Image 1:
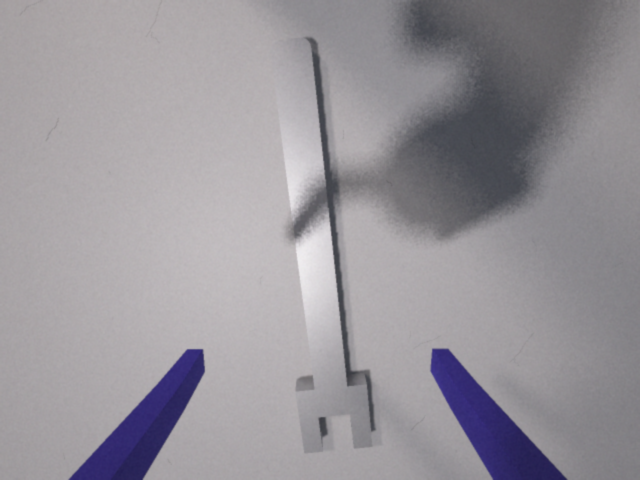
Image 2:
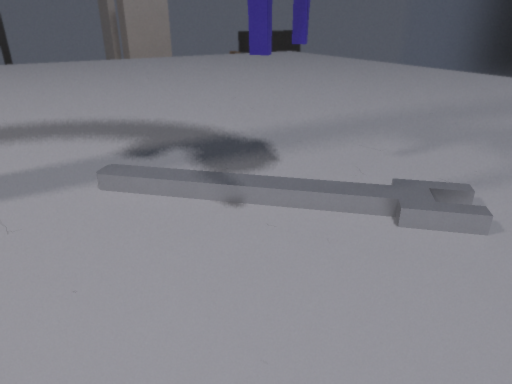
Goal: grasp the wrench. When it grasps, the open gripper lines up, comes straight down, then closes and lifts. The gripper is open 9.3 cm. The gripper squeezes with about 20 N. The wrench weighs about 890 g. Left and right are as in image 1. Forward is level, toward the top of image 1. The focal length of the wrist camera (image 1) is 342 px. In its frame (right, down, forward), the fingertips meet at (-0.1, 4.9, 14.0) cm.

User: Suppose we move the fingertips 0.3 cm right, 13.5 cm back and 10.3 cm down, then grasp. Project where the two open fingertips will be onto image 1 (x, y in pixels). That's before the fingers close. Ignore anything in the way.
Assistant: (262, 438) and (380, 438)

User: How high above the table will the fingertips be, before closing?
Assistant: 0.7 cm

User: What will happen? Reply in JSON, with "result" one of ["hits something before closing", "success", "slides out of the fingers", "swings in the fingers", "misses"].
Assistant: {"result": "swings in the fingers"}
